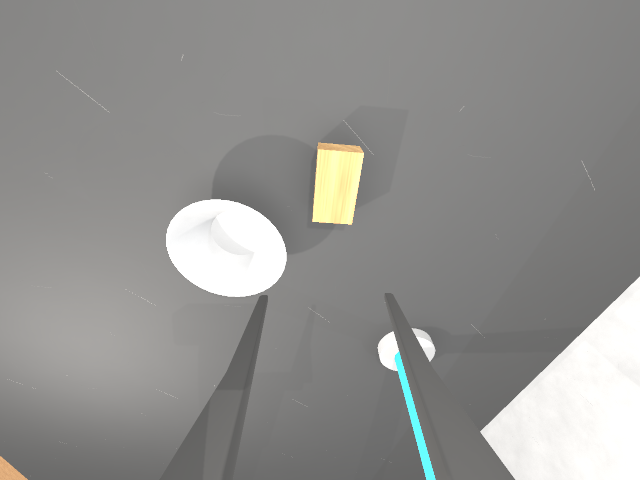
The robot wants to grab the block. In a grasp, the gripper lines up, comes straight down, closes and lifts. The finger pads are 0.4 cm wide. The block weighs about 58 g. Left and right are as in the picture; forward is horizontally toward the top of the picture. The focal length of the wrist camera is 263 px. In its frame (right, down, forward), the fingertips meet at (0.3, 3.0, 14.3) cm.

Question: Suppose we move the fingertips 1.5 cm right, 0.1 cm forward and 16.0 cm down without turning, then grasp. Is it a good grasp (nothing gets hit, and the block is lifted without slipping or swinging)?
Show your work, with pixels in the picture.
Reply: Open fingertips: (306, 188) and (365, 187)
Their height above the table: 1.7 cm
Way in: clear.
The fingers overlap it by 1.2 cm from their tips.
Width at the pads: 4.3 cm
Once gripped, the pads press on it about 5° from head-on.
Weight: about 58 g
Center of mass: (335, 184), 0.2 cm horizontally from the middle of where it's gripped
The pads can hold that.
Answer: Yes
